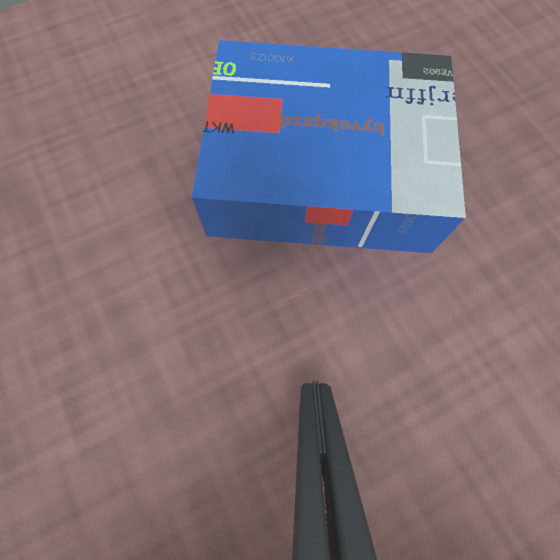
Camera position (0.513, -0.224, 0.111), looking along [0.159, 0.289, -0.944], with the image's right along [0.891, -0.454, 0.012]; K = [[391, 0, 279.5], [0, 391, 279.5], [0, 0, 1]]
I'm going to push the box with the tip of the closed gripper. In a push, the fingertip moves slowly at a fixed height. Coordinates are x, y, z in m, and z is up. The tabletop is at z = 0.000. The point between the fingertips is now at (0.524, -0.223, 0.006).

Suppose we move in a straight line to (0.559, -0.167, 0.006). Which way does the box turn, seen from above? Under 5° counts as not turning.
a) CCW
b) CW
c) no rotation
c

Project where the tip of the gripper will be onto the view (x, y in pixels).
(325, 174)

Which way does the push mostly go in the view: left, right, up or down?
up

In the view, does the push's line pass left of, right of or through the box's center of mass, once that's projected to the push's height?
Through it

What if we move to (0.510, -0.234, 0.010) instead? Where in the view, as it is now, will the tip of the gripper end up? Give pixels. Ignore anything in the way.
(284, 465)
